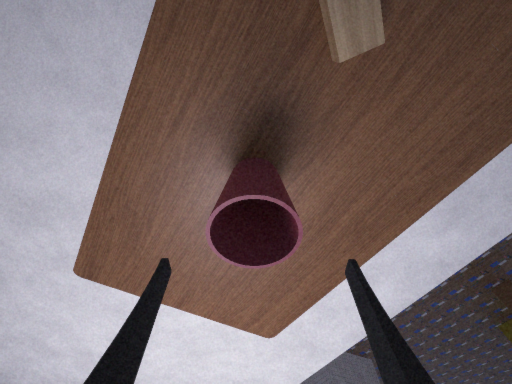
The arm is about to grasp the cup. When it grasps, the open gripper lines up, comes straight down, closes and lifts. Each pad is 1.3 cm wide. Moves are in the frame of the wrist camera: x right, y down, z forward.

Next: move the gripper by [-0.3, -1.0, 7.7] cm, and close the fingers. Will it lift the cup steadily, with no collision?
Yes

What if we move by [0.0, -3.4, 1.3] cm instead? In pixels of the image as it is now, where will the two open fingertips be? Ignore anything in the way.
[177, 204] and [339, 205]

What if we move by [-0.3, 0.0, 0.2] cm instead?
[165, 263] and [339, 264]

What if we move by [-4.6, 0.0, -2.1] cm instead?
[61, 277] and [269, 278]

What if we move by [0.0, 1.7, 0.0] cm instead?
[169, 293] and [346, 294]

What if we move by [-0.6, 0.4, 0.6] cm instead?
[162, 267] and [332, 268]

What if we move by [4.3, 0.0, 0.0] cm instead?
[244, 264] and [420, 265]

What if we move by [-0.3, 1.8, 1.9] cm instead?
[175, 282] and [331, 283]
